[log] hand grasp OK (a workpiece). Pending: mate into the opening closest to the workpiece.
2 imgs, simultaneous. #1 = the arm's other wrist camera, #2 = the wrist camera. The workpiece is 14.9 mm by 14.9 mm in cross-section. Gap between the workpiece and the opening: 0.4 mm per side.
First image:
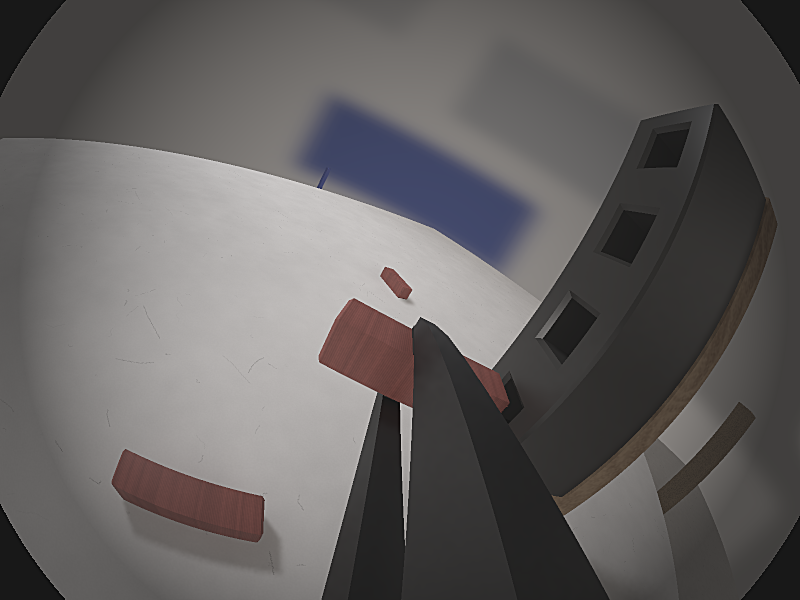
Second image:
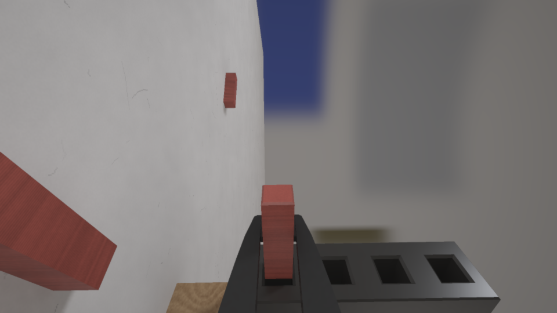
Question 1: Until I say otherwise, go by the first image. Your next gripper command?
It's lined up and straight, so slide it straight in.
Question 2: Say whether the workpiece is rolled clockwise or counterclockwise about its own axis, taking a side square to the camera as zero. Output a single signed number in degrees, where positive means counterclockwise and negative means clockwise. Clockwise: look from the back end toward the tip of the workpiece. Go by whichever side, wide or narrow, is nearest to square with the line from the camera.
-32
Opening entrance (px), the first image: [497, 407]
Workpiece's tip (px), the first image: [491, 404]
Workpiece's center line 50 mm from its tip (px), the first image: [345, 333]
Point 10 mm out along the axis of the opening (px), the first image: [473, 397]
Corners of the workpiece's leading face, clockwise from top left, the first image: [500, 378], [509, 404], [482, 431], [477, 404]
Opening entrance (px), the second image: [278, 270]
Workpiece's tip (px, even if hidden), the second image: [278, 267]
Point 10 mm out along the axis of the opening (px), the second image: [278, 259]
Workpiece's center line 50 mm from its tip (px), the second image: [277, 199]
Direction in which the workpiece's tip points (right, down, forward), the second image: [0.01, 0.87, 0.49]
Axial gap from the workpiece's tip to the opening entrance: 2.5 mm
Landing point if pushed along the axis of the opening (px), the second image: [278, 270]
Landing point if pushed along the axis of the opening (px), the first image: [497, 407]
